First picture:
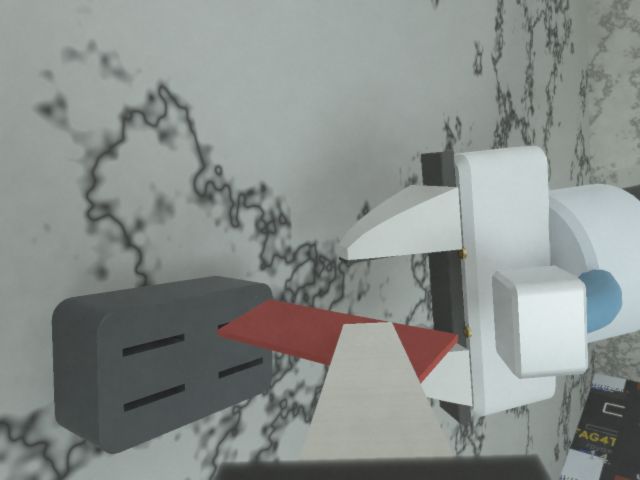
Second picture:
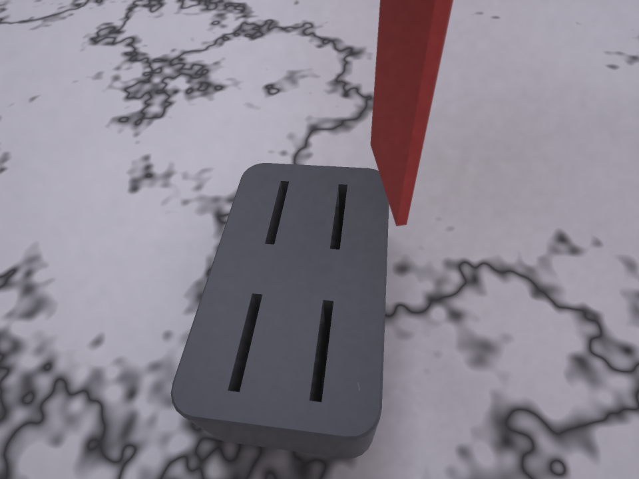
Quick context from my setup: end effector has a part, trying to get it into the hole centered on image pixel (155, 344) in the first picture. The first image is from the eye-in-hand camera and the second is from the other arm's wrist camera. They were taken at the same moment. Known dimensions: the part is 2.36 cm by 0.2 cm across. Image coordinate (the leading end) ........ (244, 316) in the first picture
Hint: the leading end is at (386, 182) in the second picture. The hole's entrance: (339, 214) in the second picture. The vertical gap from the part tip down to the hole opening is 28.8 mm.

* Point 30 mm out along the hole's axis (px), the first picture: (214, 363)
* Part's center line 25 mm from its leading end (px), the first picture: (303, 330)
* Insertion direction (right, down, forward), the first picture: [-0.79, -0.07, 0.61]
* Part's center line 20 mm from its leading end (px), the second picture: (397, 98)
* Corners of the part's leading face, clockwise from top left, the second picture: (370, 145), (379, 144), (406, 225), (396, 226)
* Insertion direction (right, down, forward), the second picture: [0.05, 0.58, 0.81]
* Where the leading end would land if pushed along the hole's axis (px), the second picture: (377, 257)
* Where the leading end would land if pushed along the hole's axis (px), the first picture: (187, 304)
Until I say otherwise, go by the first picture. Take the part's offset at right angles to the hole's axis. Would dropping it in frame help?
Yes
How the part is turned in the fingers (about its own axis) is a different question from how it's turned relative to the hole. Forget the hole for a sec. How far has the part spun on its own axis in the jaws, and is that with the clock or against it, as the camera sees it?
7 degrees against the clock
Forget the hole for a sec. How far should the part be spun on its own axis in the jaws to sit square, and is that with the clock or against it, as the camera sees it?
7 degrees with the clock
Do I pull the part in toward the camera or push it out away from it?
Pull it in toward the camera, 8.0 mm.
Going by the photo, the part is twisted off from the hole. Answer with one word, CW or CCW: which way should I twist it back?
CW
